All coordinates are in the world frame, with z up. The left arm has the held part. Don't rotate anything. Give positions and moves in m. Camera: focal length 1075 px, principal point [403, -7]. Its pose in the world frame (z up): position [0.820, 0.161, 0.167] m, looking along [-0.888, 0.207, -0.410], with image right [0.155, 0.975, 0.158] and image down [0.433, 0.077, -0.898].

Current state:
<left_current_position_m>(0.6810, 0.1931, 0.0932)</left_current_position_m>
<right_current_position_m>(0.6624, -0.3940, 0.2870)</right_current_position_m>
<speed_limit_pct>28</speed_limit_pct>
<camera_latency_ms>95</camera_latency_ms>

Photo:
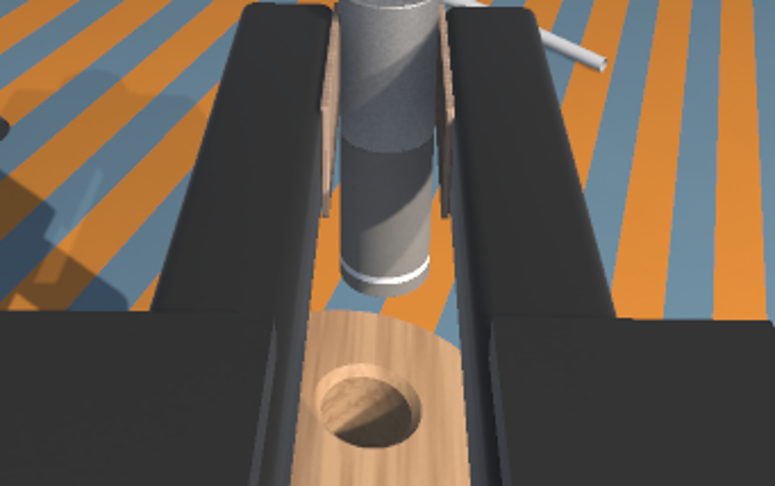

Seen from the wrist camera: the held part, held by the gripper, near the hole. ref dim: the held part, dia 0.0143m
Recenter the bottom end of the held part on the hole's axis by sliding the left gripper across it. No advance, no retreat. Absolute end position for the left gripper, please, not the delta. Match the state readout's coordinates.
(0.6800, 0.1949, 0.0932)
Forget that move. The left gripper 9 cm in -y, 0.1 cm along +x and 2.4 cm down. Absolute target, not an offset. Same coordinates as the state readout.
(0.6820, 0.1031, 0.0692)
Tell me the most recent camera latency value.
95 ms
